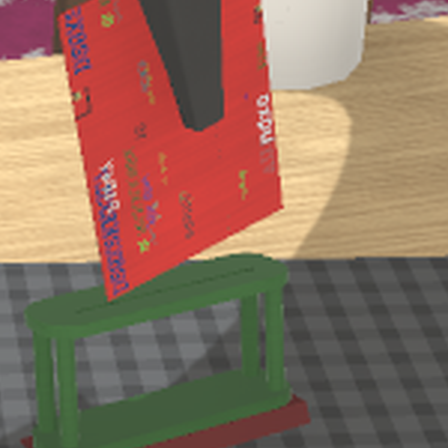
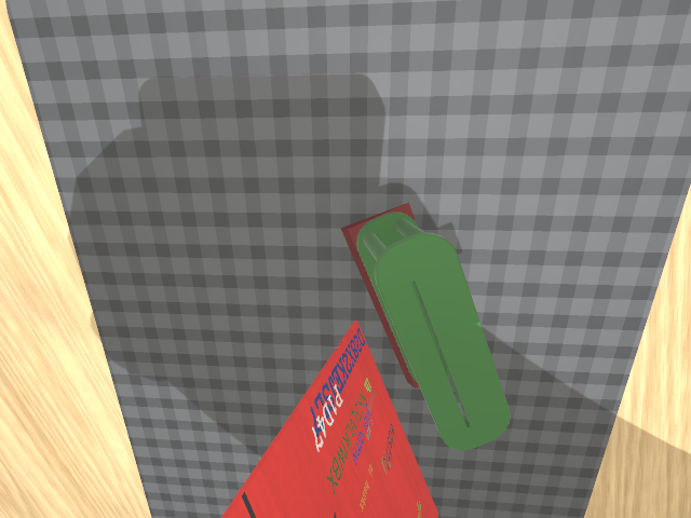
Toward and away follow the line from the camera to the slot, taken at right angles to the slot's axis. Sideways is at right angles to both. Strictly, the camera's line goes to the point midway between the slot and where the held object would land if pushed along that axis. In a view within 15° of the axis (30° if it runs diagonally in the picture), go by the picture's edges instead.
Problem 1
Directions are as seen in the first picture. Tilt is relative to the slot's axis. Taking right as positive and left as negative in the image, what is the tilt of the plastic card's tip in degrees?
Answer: 5°

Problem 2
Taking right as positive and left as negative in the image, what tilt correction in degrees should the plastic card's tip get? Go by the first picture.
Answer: -5°

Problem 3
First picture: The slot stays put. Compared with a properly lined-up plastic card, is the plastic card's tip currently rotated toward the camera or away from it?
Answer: The tip is rotated 21° away from the camera.

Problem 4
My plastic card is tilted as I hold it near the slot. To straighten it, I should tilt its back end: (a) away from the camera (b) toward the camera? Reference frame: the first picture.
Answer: a

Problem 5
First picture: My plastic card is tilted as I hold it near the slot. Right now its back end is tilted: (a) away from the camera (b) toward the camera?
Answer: b

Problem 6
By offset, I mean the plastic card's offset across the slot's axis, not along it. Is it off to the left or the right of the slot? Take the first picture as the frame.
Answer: right

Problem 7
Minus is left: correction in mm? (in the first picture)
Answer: -8 mm

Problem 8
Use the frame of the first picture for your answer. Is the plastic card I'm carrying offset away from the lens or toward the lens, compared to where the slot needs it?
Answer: It's offset toward the lens.
